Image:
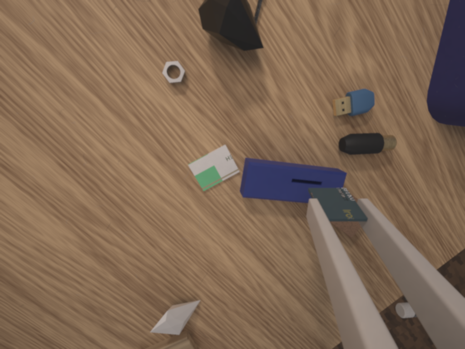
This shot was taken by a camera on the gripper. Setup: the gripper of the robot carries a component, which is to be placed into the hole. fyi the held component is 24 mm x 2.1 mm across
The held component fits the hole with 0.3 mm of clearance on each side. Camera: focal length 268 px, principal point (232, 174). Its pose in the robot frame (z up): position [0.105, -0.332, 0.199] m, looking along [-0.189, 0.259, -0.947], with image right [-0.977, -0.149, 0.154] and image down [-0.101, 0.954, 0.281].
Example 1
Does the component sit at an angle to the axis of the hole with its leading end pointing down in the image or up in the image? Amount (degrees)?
Up, 12°
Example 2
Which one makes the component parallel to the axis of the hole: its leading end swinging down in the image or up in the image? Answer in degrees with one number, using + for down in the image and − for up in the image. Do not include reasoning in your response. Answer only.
12
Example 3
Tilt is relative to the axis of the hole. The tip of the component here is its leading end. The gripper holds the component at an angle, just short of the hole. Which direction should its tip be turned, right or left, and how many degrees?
Left, 9 degrees
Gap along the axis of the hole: 32 mm
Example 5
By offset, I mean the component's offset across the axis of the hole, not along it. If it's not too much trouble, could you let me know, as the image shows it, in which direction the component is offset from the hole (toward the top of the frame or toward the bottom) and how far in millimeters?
Toward the top of the frame, 6 mm
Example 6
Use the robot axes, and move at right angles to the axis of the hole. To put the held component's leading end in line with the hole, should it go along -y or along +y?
+y
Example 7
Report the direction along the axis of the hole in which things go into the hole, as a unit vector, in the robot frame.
[0.00, 0.00, -1.00]
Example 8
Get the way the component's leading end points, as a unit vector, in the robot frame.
[-0.12, -0.22, -0.97]
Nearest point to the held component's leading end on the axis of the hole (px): (328, 197)
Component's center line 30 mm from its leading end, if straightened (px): (354, 207)
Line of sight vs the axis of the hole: 30°
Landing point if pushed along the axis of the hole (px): (305, 174)
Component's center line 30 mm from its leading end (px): (343, 217)
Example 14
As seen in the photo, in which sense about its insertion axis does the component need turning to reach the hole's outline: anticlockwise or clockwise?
clockwise
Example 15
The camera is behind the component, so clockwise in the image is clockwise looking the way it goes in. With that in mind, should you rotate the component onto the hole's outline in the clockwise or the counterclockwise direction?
Rotate it in the clockwise direction.
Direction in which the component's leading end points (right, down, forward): [0.00, -0.47, 0.88]
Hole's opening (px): (307, 182)
